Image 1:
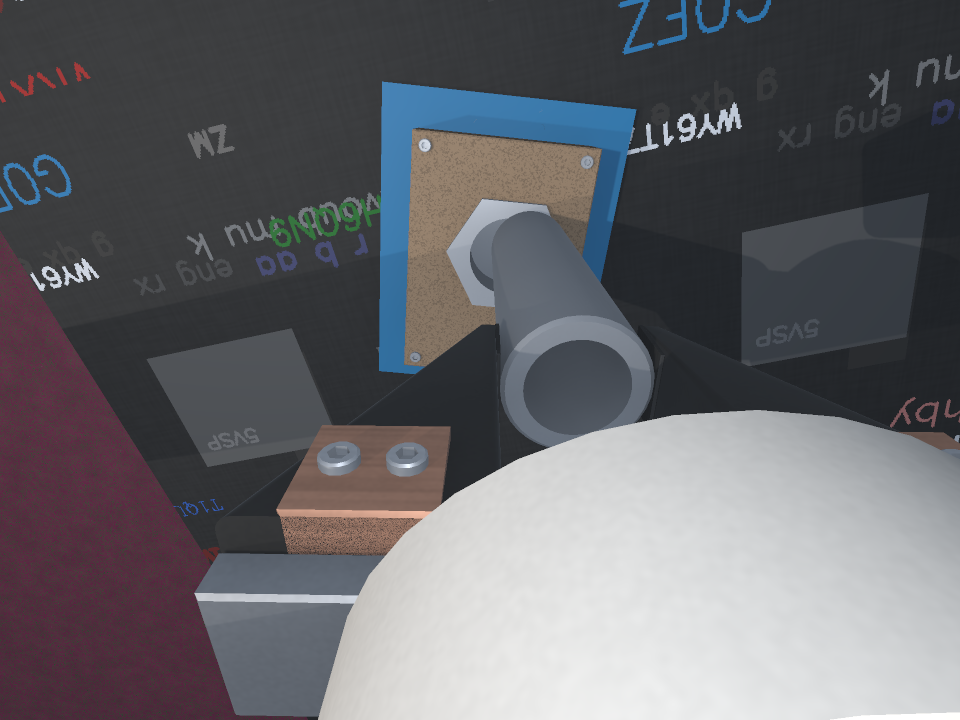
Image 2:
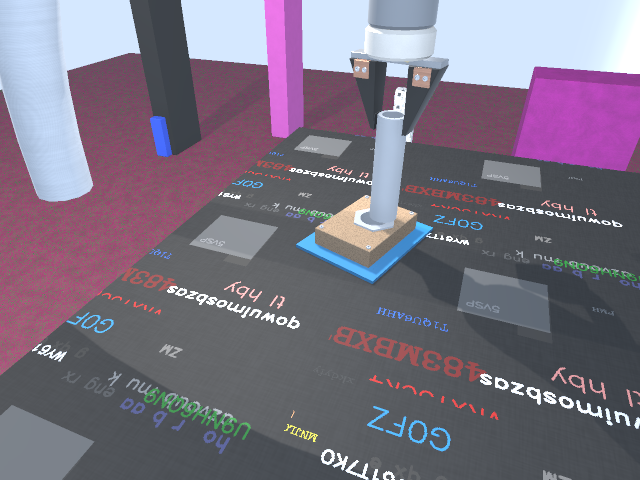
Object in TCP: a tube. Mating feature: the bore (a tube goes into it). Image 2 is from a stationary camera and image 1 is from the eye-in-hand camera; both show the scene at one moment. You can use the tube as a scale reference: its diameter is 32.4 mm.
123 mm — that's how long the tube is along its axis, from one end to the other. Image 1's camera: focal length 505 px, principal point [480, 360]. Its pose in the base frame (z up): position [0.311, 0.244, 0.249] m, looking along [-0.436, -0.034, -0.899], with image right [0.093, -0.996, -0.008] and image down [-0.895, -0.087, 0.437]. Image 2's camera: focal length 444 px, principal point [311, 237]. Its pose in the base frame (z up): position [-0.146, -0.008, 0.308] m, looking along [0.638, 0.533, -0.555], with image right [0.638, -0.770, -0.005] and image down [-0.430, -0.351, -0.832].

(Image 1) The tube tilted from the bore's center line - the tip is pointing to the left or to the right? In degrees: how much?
0 deg
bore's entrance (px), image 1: [507, 257]
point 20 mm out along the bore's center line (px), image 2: [375, 203]
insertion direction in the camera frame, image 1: [0.01, -0.44, 0.90]
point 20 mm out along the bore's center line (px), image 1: [509, 270]
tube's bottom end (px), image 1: [529, 249]
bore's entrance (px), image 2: [374, 218]
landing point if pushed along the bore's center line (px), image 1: [528, 247]

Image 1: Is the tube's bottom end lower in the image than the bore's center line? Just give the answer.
no

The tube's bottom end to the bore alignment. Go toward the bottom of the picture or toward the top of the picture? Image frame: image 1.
down
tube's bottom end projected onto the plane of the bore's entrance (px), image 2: [382, 218]
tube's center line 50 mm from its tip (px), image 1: [541, 284]
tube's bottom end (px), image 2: [382, 215]
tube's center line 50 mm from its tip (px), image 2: [386, 178]
